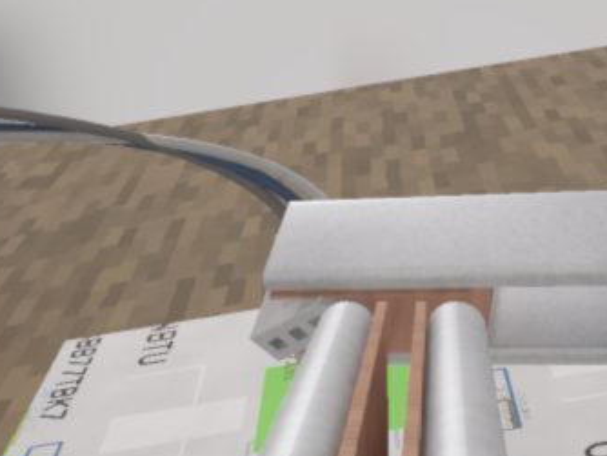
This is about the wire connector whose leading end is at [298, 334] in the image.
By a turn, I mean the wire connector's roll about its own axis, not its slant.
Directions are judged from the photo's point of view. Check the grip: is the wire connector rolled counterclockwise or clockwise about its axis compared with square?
Counterclockwise

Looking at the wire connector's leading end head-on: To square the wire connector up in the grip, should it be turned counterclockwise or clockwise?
Clockwise
